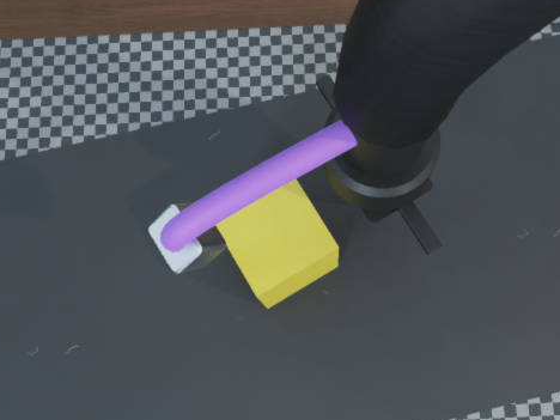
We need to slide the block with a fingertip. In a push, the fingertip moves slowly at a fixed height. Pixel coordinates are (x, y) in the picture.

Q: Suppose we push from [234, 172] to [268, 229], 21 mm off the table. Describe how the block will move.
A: It slides along with almost no turn.
